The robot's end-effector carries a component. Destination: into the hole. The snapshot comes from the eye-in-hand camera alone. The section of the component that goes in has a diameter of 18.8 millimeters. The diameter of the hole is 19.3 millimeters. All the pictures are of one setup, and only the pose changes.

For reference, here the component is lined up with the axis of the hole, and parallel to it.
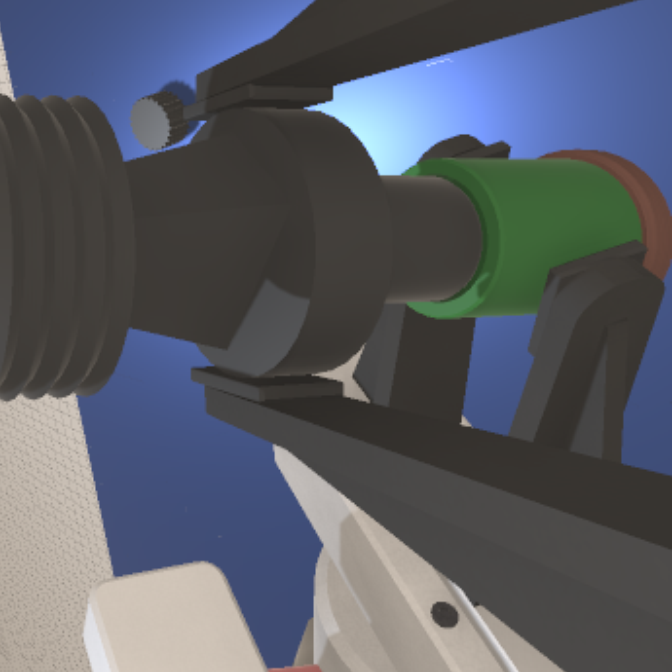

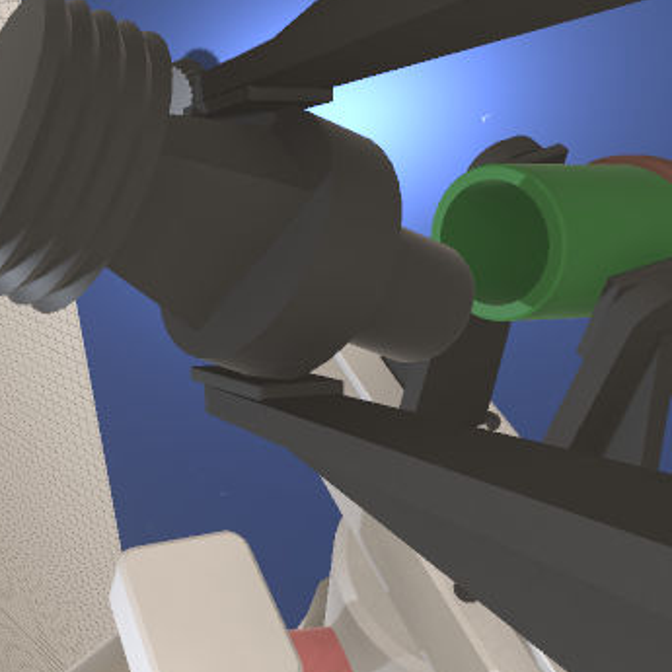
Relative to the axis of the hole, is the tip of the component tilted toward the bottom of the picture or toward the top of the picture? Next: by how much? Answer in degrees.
down, 20 degrees

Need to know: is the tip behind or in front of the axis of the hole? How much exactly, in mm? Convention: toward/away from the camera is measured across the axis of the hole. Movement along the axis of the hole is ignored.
behind, 2 mm

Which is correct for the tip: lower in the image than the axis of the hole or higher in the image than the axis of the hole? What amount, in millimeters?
lower, 9 mm
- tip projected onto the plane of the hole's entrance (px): (486, 300)

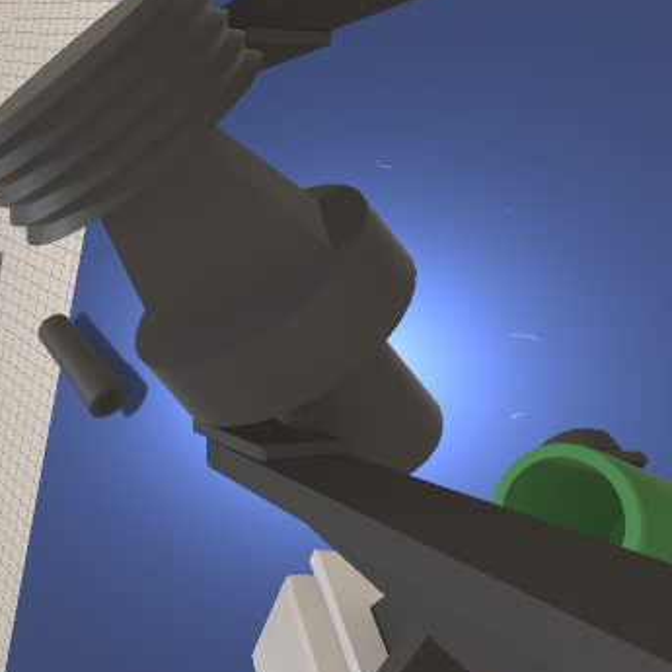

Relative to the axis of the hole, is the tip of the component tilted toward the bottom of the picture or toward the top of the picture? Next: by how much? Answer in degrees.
down, 26 degrees

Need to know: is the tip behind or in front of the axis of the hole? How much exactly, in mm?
behind, 2 mm

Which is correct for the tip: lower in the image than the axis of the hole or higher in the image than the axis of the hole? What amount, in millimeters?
higher, 1 mm
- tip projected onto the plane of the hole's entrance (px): (552, 508)

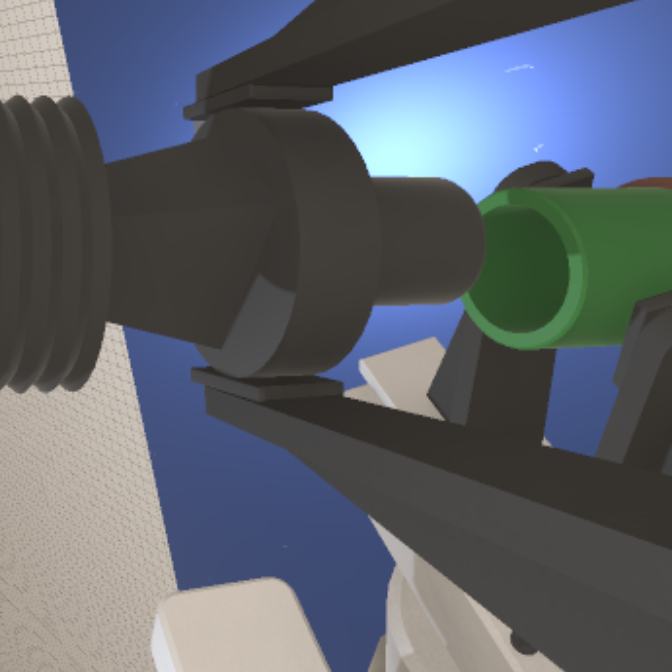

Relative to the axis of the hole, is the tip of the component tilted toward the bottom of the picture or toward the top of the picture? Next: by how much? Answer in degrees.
down, 1 degree

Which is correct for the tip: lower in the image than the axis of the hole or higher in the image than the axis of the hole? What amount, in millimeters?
higher, 4 mm
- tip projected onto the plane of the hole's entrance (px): (510, 239)

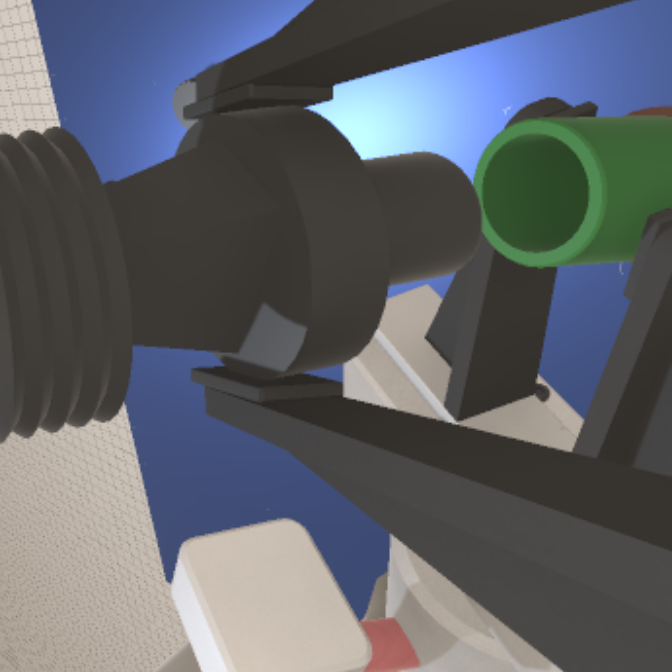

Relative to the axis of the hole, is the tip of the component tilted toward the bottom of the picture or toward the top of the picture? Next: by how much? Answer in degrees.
up, 6 degrees

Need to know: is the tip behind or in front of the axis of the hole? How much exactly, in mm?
in front, 5 mm

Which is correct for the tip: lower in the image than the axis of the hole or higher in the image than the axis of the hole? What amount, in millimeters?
lower, 2 mm
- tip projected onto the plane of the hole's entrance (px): (561, 206)
